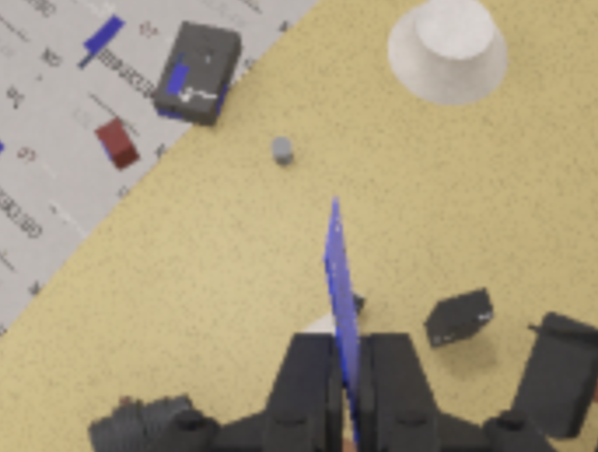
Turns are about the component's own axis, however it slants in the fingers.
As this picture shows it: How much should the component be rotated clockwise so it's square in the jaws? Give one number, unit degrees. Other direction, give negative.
9
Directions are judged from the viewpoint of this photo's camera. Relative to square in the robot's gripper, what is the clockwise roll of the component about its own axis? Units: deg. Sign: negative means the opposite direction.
-9
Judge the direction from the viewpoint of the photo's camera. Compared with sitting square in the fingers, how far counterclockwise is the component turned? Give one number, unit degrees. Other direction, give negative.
9
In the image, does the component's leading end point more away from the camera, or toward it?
Away
